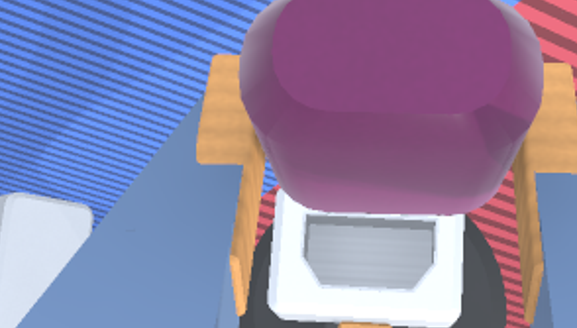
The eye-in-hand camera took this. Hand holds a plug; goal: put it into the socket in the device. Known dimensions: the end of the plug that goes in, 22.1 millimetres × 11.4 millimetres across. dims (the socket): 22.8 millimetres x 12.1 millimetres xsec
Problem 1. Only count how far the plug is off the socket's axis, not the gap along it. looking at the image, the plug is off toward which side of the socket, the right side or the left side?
the right side
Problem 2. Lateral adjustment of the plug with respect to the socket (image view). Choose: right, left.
Left
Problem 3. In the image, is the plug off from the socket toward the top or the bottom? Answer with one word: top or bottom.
top
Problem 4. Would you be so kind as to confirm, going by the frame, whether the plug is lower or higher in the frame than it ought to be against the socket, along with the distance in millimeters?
Higher, 1.2 mm
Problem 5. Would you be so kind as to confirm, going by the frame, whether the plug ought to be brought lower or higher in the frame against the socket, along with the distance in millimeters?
Lower, 1.2 mm
